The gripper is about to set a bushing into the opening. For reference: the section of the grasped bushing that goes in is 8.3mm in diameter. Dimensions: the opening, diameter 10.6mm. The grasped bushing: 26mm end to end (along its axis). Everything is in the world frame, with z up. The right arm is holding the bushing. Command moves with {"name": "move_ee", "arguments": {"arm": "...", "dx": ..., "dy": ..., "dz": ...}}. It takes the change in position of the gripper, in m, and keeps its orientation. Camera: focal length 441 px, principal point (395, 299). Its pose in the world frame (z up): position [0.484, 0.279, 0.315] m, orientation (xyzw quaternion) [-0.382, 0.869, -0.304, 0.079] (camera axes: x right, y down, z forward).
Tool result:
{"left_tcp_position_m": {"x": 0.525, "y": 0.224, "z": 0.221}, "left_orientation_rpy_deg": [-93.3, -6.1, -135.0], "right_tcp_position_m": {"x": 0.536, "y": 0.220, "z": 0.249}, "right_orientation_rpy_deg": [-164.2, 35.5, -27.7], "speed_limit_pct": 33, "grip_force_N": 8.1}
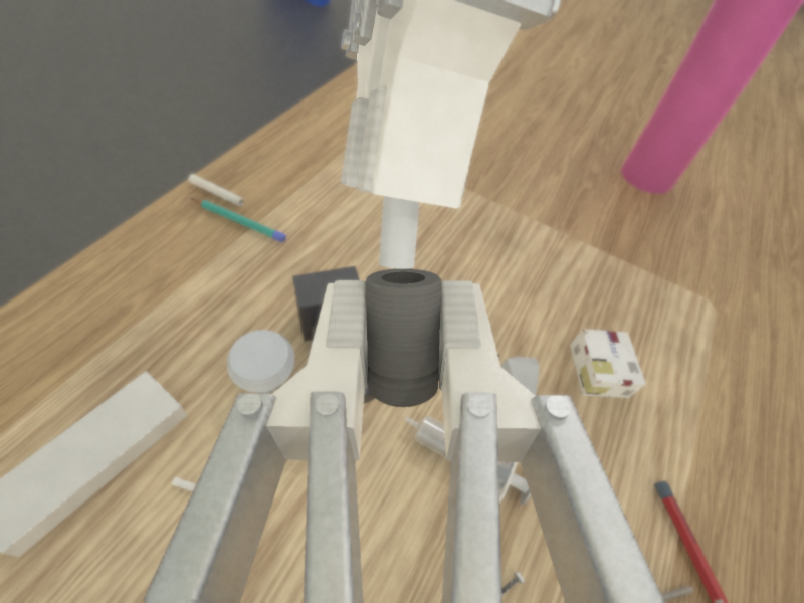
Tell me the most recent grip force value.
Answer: 8.1 N
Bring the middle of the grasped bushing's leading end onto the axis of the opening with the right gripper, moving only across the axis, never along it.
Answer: {"name": "move_ee", "arguments": {"arm": "right", "dx": -0.001, "dy": -0.001, "dz": 0.000}}
